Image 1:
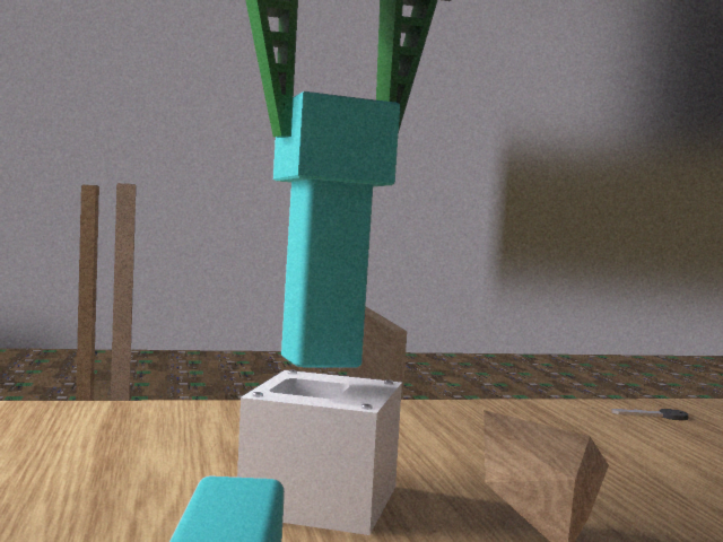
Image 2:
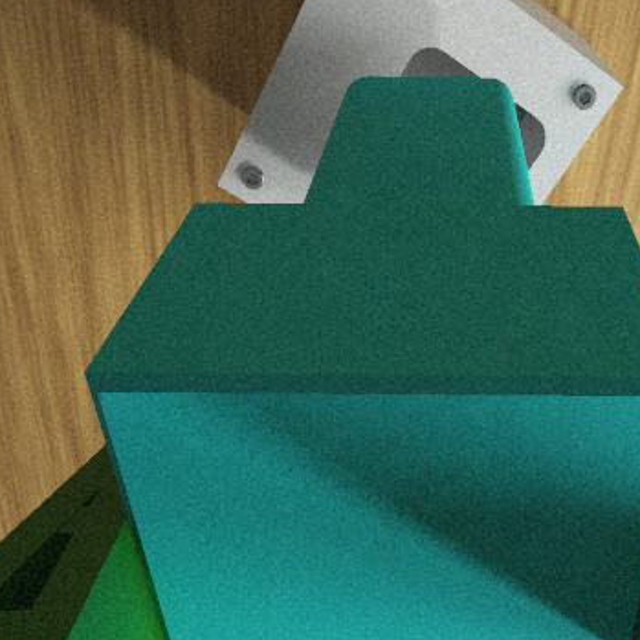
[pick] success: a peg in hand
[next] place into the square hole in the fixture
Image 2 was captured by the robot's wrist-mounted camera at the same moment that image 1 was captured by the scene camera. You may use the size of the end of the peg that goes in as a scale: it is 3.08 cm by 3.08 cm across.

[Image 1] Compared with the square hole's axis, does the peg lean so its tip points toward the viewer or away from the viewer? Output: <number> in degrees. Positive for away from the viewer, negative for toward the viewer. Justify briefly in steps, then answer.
If it were straight, the peg would be seen about 78° from end-on
It's seen about 80° from end-on
Its rear end leans 80 - 78 = 2° away from the viewer, so its tip points toward the viewer
Final answer: -2
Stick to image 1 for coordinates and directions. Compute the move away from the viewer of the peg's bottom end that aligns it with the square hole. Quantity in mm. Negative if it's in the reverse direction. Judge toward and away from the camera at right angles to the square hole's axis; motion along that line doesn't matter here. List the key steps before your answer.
Image 1: tip at [320, 361], square hole at [310, 388]
Image 2: tip at [429, 163], square hole at [447, 155]
Let g be the gap along the axis, d the offset away from image 1's camera, and s the offset to the right in image 1
s ≈ 4.1 mm
In image 1 it looks 11.9 mm out along the axis: 0.97 g + 0.23 d = 11.9
In image 2 it looks 1.2 mm out along the axis: 0.26 g + 0.9 d - 0.34 s = 1.2
Solving: g = 12.4 mm, d = -0.7 mm
Final answer: +0.7
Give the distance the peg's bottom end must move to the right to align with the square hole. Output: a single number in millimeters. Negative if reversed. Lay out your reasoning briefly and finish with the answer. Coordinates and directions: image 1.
Tip at [320, 361], square hole at [310, 388]
Gap along the axis ≈ 12.4 mm
Pushed straight in, it lands at [319, 388]
Its miss has a component of 9.0 px to the right
Scale that way ≈ 2.22 px/mm
Offset = 9.0 / 2.22 = 4.1 mm
Final answer: -4.1
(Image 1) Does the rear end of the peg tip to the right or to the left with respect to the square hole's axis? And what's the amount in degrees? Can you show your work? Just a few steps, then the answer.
Tip at [320, 361]
50 mm back along its center line: [327, 250]
If it were straight, that would be at [326, 250]
The difference has a component of 1.2 px to the right
At about 2.25 px/mm, that's 1.2 / 2.25 = 0.5 mm
Its rear end leans asin(0.5 / 50) = 1° that way, so its tip points to the left
Final answer: right, 1 degree
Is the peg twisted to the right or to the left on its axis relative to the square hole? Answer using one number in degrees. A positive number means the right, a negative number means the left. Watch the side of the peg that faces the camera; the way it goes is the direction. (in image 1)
+32
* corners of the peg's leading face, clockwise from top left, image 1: [282, 356], [340, 356], [360, 367], [298, 367]
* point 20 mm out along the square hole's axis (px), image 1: [312, 344]
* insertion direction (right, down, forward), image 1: [-0.06, 0.99, 0.09]
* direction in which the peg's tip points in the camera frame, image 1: [-0.06, 1.00, 0.05]
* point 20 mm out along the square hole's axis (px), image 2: [449, 186]
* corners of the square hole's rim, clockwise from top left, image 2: [422, 36], [555, 131], [469, 258], [342, 179]
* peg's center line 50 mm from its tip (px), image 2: [421, 275]
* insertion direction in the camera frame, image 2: [-0.02, -0.60, 0.80]
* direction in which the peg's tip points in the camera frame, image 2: [0.00, -0.63, 0.78]
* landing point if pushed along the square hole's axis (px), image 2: [429, 145]
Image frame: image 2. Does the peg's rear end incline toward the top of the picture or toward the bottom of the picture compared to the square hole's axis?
down
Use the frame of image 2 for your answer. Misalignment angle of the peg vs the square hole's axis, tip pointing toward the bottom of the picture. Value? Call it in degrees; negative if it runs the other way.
-2
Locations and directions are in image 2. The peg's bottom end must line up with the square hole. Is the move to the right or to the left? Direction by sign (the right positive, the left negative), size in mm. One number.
+3.6
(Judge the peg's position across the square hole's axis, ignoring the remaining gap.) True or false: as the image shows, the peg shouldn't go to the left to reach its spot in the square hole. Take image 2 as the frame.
True
